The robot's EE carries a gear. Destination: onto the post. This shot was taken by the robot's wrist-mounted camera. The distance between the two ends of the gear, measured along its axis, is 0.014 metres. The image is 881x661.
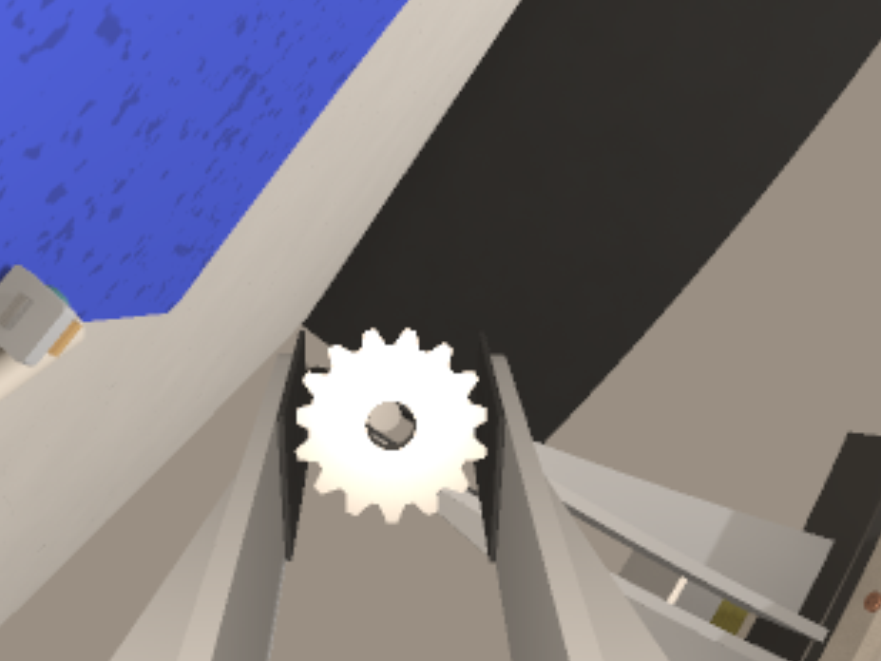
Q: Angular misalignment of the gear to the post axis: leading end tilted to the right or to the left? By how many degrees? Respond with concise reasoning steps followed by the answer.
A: Leading end at (391, 421)
10 mm back along its center line: (391, 424)
If it were straight, that would be at (404, 427)
The difference has a component of 13.6 px to the left
At about 6.77 px/mm, that's 13.6 / 6.77 = 2.0 mm
Its back end leans asin(2.0 / 10) = 12° that way, so its leading end points to the right
=> Right, 12°
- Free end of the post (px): (383, 414)
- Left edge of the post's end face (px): (367, 414)
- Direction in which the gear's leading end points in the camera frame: [-0.03, 0.29, 0.96]
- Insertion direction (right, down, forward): [-0.23, 0.23, 0.94]

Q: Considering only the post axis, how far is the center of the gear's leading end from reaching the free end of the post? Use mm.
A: Unclear when looking along the axis: roughly 0 to 15 mm. A look from the side would help.
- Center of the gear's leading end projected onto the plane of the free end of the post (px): (381, 417)
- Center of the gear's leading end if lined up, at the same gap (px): (393, 418)
